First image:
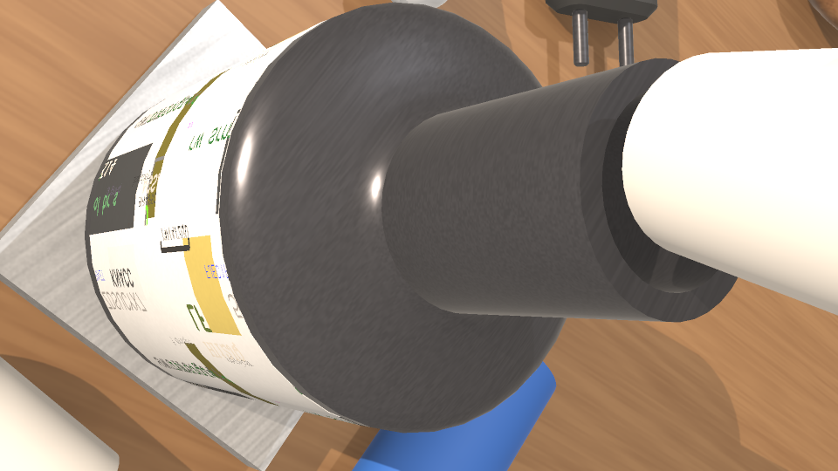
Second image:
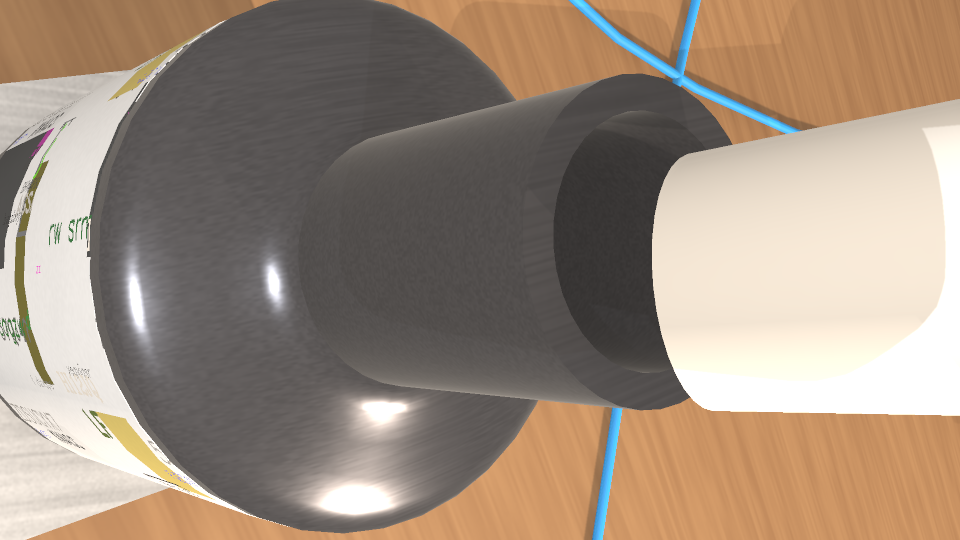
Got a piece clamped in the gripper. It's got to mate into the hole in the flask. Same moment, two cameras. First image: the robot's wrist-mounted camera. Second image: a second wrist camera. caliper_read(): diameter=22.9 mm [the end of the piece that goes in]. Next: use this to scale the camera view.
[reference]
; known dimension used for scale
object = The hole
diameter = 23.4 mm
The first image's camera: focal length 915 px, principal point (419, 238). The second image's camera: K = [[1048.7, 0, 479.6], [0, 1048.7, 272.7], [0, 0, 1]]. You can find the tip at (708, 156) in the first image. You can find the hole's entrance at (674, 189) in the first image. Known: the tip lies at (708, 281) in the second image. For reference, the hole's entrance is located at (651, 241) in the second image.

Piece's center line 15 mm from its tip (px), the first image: (817, 174)
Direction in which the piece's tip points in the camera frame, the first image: [-0.38, -0.19, 0.90]
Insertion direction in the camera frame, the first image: [-0.57, 0.04, 0.82]
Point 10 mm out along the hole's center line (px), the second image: (742, 234)
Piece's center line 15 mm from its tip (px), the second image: (894, 264)
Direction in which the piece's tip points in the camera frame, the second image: [-0.82, 0.09, 0.57]
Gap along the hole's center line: 6 mm
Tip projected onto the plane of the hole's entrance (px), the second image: (652, 282)
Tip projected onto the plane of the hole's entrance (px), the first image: (660, 163)
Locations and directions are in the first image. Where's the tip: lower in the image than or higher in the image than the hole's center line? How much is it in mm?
Higher, 3 mm
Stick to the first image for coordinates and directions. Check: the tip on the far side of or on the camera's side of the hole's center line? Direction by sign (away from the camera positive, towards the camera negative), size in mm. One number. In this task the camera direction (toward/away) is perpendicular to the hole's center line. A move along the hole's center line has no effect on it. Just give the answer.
-2
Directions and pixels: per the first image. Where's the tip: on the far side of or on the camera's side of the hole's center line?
Camera's side
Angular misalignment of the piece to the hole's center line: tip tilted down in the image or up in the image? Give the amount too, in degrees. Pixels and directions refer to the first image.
Up, 12°
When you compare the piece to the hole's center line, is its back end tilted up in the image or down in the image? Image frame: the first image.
Down
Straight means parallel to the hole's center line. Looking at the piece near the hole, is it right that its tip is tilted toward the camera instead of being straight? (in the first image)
No
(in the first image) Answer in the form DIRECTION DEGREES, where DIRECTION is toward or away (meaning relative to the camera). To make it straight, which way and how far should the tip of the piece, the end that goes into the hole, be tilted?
toward 14
